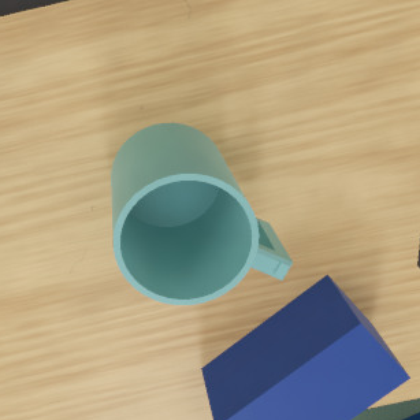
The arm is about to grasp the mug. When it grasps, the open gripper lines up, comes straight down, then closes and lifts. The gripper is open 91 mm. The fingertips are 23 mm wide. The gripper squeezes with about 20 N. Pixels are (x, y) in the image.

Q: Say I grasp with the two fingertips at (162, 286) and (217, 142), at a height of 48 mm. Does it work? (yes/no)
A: yes
